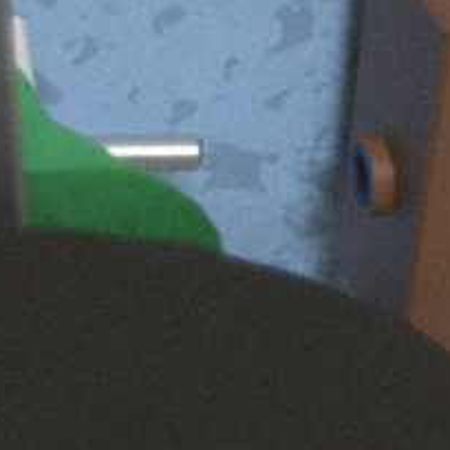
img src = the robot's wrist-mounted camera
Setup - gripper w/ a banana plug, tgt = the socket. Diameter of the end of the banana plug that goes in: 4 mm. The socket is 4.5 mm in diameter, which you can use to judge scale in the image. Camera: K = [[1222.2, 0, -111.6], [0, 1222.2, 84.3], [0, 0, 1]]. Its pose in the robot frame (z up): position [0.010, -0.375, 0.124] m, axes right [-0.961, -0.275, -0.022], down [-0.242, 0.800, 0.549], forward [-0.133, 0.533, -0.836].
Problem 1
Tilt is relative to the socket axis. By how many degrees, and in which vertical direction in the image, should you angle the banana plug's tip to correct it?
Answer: 4.2° up
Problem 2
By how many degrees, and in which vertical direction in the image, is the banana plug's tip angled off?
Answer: 4.2° down
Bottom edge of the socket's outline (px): (363, 196)
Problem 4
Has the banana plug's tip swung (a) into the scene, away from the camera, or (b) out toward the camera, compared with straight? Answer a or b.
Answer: b
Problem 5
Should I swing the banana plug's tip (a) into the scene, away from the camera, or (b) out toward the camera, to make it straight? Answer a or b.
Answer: a
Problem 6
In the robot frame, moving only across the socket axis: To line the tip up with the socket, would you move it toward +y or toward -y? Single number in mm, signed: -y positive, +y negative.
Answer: -4
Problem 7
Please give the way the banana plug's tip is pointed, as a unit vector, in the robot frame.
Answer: [-0.91, -0.39, 0.13]
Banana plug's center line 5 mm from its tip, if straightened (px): (155, 156)
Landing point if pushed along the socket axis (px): (363, 139)
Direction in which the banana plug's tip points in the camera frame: [0.98, -0.02, -0.19]
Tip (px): (202, 152)
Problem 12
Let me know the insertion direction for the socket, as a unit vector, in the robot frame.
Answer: [-0.92, -0.39, 0.00]
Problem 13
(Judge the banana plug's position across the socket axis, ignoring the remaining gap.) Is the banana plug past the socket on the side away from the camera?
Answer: No
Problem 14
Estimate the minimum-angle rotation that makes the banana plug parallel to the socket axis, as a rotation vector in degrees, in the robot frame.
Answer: [3, -7, 0]
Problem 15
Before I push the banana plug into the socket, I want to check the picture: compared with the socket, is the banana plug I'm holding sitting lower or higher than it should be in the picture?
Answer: higher
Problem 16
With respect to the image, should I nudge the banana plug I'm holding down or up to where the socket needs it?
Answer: down
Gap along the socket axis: 17 mm
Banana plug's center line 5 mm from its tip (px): (155, 152)
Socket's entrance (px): (361, 175)
